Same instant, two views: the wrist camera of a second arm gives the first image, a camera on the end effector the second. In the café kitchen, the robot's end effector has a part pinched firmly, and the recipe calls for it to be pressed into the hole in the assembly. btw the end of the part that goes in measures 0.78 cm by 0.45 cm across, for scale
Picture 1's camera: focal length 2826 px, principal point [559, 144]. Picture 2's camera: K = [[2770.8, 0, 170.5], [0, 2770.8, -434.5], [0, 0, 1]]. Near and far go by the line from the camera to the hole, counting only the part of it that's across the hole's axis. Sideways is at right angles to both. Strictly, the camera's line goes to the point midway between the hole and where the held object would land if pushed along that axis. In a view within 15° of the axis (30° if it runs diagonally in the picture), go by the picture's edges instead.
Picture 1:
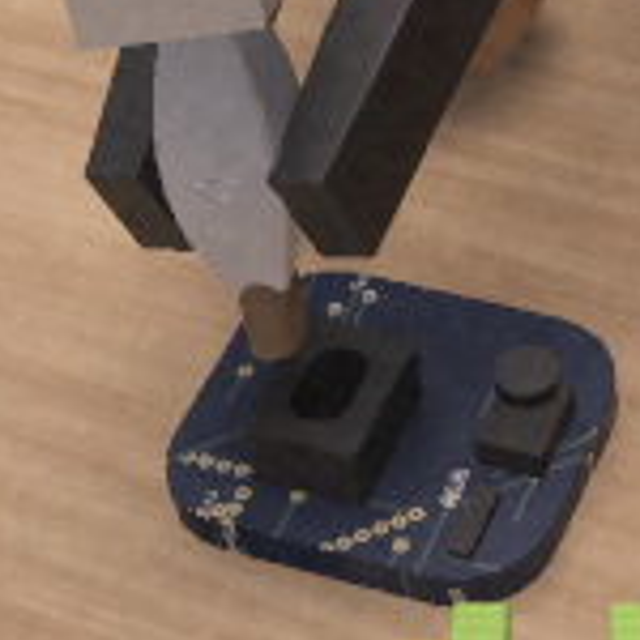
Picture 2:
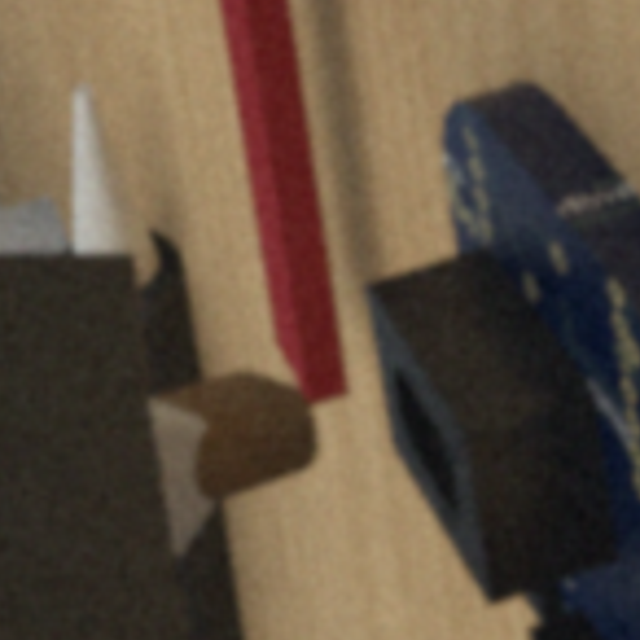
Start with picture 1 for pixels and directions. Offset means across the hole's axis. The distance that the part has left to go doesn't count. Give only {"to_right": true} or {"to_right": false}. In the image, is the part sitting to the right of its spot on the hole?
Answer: {"to_right": false}
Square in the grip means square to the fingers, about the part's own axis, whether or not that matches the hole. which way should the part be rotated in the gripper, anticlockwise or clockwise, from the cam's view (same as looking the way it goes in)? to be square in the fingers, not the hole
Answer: clockwise
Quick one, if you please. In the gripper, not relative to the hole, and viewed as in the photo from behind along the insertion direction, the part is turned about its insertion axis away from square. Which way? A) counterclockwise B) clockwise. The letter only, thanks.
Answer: A
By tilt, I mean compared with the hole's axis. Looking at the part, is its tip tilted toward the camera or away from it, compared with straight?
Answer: toward
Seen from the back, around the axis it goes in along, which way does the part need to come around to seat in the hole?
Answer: Clockwise
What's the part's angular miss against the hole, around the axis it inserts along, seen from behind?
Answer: 18 degrees counterclockwise
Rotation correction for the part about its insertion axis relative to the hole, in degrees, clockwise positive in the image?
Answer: +18
